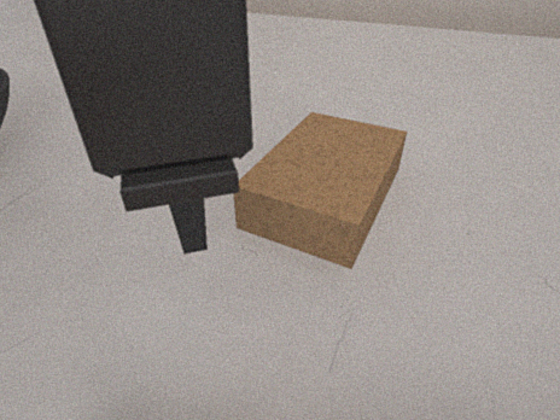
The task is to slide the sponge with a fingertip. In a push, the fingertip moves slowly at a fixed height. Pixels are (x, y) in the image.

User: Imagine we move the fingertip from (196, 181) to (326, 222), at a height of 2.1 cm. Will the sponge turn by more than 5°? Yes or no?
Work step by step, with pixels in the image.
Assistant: In the image, it goes mostly right.
The center of mass is at (327, 176). Projected to the push's height, it's at (329, 163).
The push's line passes below the center of mass.
Pushing right, below the center of mass, turns it counterclockwise.
Answer: Yes
